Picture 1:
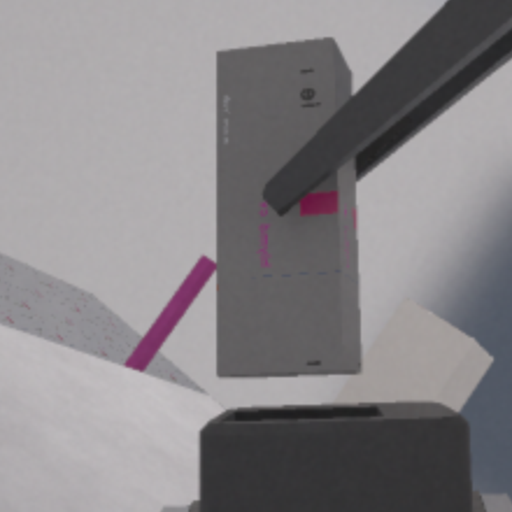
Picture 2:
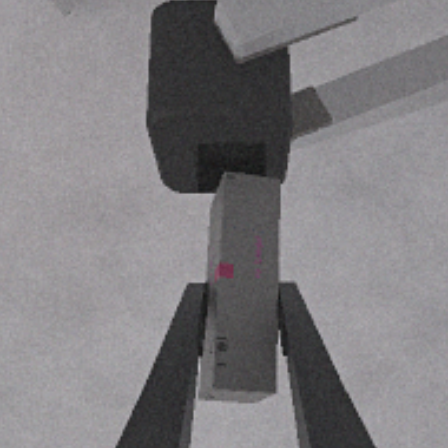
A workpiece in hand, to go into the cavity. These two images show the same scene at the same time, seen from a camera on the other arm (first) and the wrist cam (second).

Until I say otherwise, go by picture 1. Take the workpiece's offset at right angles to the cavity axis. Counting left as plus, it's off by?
2 mm
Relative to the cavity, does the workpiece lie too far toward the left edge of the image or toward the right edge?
It lies too far toward the left edge.
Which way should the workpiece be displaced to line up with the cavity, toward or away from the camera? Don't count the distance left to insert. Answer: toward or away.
away
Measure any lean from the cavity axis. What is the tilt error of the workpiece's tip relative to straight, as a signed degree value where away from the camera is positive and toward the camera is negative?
-3°
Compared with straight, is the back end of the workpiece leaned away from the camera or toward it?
Away from the camera
